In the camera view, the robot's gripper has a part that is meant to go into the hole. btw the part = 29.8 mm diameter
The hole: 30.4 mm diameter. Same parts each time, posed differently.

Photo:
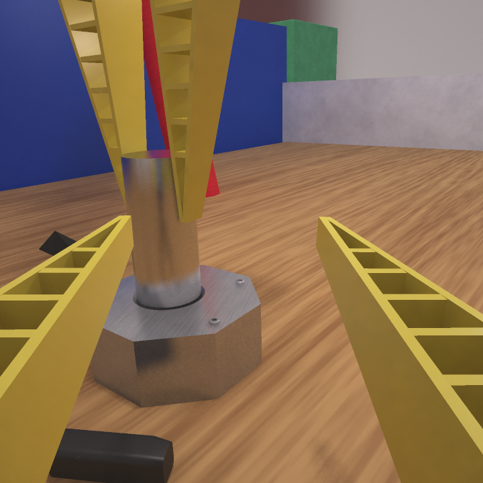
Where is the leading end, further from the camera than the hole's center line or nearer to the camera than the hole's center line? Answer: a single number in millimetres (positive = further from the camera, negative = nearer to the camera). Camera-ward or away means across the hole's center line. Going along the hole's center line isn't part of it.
0

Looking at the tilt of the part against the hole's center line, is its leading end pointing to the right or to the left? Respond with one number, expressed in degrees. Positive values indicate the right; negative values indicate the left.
0

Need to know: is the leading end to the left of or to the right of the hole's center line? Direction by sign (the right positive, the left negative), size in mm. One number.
0

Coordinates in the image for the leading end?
[169, 293]

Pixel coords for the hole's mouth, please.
[169, 293]

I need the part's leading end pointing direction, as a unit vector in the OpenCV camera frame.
[0.03, 0.95, 0.31]

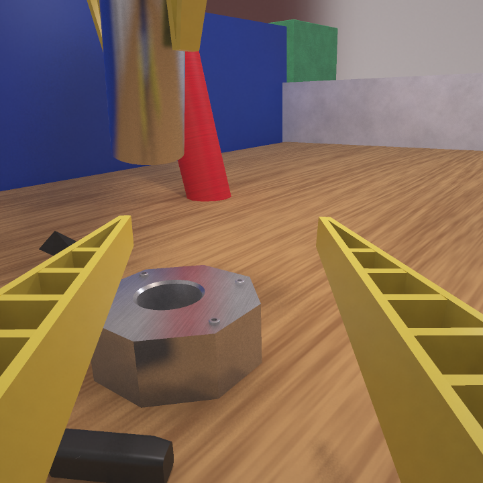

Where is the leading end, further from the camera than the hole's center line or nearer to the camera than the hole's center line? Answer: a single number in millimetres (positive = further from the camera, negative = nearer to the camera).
-1

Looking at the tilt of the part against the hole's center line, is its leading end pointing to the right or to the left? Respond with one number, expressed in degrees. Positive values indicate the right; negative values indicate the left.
-3

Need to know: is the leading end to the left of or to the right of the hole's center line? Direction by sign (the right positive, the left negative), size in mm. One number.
-4

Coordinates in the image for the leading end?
[148, 151]

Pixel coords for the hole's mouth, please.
[169, 293]

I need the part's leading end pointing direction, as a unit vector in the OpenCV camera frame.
[-0.08, 0.86, 0.51]

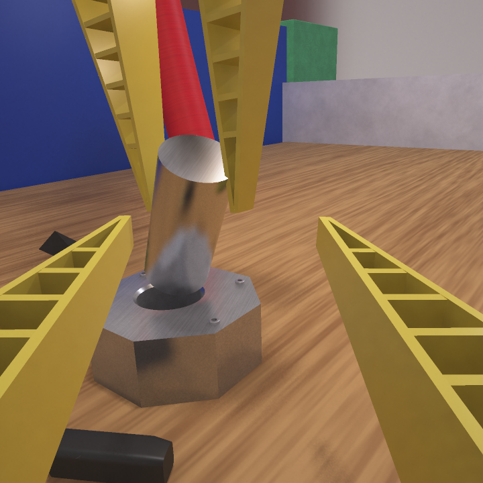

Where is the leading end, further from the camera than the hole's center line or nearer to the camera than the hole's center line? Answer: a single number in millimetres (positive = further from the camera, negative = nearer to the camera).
+4

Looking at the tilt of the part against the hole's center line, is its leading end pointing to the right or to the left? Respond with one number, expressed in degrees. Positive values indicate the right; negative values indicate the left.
-10

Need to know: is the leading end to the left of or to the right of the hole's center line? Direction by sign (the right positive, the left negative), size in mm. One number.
+4

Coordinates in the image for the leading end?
[176, 270]

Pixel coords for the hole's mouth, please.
[169, 293]

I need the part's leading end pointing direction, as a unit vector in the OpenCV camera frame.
[-0.23, 0.70, 0.68]

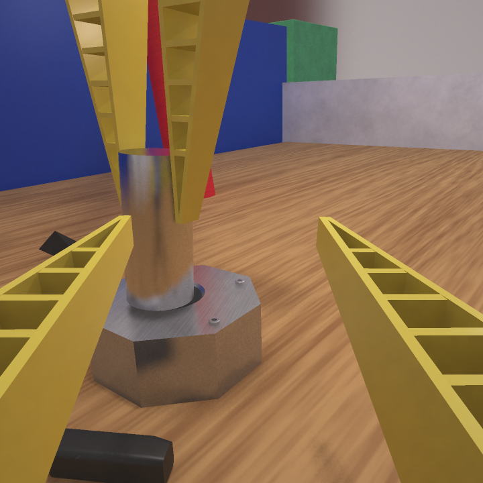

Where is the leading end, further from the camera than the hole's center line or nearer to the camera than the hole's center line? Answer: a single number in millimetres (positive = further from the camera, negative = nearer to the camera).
-6

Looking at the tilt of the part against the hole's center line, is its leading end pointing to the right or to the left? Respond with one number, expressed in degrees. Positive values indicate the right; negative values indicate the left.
-3

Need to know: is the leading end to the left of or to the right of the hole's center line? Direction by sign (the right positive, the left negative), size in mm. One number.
-4

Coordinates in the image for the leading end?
[160, 296]

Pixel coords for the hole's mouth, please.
[169, 293]

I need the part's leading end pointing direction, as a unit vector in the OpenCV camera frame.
[-0.02, 0.96, 0.29]

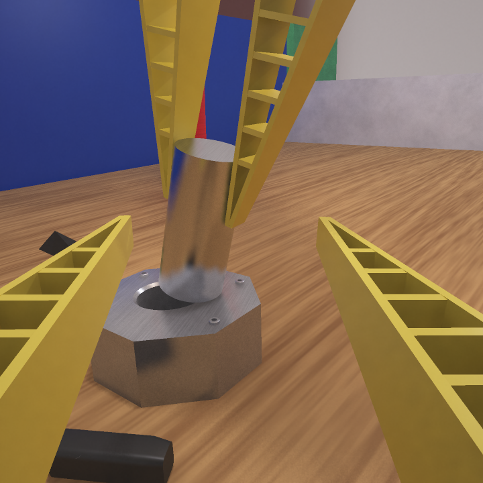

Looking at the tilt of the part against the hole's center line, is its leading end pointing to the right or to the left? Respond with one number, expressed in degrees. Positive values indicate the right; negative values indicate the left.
-10

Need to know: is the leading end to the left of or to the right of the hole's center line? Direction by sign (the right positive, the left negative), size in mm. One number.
+10

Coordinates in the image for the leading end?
[190, 283]

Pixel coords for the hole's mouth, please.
[169, 293]

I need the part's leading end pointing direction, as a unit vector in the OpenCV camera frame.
[-0.18, 0.88, 0.44]

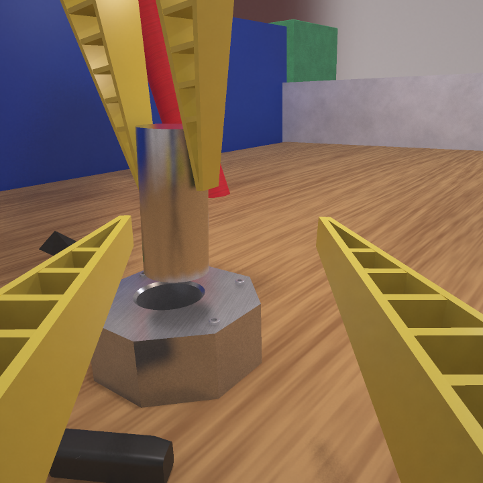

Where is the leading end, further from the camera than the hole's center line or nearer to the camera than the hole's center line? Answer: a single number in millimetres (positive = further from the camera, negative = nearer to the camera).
+1

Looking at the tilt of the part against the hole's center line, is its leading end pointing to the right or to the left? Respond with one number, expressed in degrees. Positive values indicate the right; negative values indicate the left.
-2

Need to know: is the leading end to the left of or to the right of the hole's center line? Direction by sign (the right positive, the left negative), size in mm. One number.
+4

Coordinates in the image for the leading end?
[176, 269]

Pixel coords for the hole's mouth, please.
[169, 293]

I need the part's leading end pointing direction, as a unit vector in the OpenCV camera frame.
[-0.02, 0.95, 0.32]

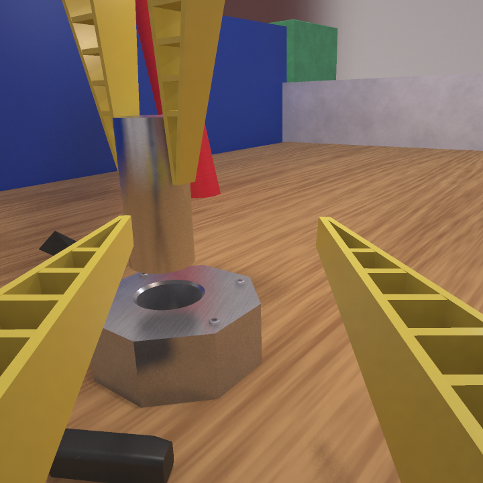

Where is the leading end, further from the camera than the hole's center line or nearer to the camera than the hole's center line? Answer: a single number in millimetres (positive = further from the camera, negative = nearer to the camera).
+2

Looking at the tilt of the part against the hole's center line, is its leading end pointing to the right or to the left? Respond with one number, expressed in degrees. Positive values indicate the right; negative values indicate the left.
0

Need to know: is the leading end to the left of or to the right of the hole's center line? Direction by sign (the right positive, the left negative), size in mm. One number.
-2

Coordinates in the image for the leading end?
[162, 261]

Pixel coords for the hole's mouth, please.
[169, 293]

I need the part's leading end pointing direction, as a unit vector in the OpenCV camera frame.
[0.03, 0.95, 0.31]

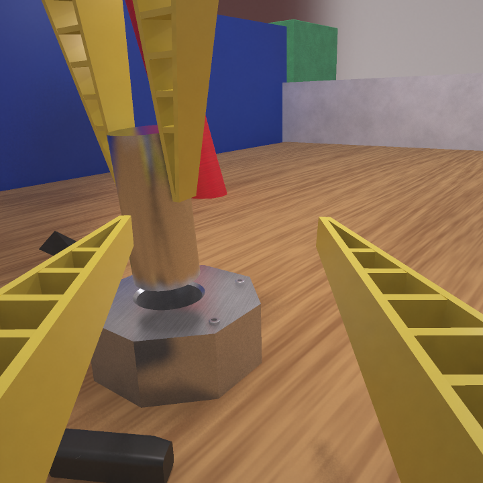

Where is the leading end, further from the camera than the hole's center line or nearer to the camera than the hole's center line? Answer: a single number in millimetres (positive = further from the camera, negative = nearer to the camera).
-4

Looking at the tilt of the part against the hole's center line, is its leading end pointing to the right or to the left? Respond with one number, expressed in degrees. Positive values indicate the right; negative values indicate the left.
+3

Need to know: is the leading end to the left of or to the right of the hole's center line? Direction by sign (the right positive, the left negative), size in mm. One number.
0

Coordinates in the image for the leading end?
[167, 275]

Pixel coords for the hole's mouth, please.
[169, 293]

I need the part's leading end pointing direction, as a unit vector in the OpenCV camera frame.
[0.07, 0.93, 0.37]
